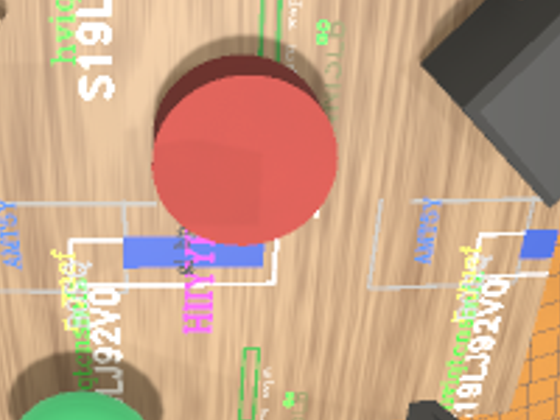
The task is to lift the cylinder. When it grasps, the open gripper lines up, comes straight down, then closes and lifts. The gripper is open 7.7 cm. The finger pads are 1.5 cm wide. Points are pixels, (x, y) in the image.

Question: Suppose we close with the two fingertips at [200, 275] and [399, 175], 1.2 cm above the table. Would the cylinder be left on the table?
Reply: Yes.
